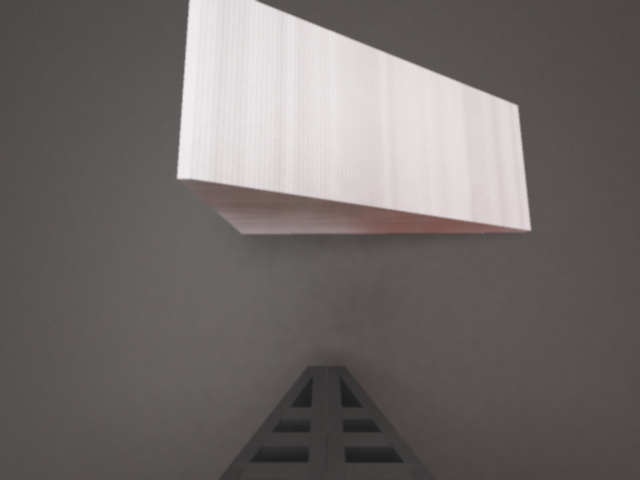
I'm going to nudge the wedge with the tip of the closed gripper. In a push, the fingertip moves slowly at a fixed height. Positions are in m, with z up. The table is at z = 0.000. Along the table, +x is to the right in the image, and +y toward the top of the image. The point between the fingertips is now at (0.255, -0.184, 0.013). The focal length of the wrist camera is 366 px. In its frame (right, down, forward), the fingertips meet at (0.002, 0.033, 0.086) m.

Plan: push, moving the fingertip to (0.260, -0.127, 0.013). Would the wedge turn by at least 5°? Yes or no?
No
